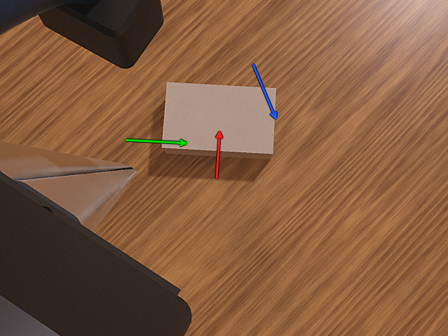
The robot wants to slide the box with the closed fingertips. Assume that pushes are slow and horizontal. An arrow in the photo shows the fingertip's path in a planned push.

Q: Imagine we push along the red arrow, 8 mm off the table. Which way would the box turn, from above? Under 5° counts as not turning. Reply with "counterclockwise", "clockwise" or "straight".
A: straight
